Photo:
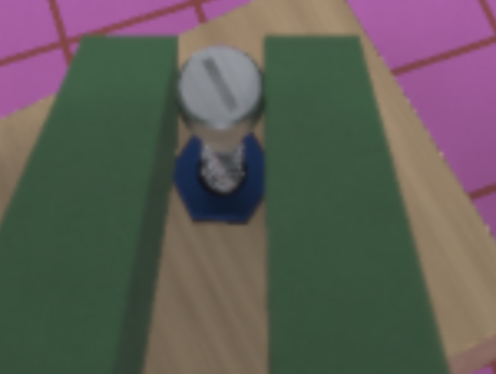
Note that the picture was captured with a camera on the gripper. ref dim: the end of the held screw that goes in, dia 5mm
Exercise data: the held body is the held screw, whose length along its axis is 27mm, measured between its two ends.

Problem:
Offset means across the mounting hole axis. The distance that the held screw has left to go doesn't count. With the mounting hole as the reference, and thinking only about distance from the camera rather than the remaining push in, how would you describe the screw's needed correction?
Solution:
Further from the camera
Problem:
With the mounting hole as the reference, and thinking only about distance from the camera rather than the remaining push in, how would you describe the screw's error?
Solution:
Closer to the camera than the target
